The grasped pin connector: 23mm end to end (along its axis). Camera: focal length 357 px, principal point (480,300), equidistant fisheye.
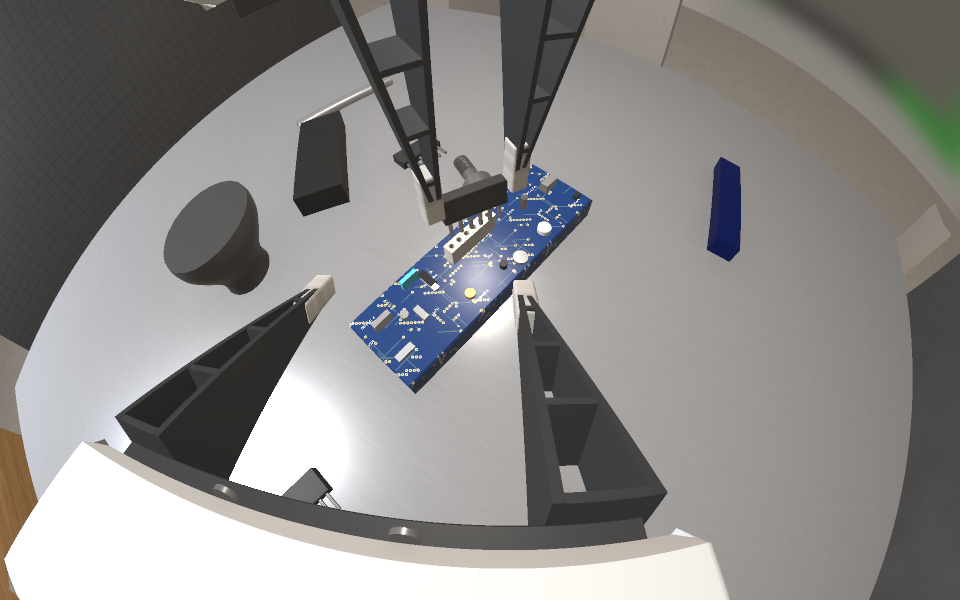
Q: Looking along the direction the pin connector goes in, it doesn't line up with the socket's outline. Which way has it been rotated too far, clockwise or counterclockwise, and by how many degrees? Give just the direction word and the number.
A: clockwise 21

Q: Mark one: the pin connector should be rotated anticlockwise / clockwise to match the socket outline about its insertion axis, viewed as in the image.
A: anticlockwise

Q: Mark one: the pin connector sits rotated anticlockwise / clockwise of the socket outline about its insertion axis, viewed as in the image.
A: clockwise

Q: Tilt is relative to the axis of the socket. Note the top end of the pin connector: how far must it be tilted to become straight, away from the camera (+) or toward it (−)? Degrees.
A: -8°

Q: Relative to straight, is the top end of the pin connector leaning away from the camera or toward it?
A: It leans 8 degrees away from the camera.

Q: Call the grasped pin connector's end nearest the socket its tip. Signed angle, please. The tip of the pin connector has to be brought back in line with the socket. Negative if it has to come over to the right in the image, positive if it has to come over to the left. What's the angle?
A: 2°

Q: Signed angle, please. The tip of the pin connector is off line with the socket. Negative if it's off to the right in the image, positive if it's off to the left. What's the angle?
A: -2°

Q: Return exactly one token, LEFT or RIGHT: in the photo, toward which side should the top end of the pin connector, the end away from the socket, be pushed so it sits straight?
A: RIGHT

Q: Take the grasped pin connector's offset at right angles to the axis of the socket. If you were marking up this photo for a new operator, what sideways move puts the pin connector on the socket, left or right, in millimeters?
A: Left, 3 mm
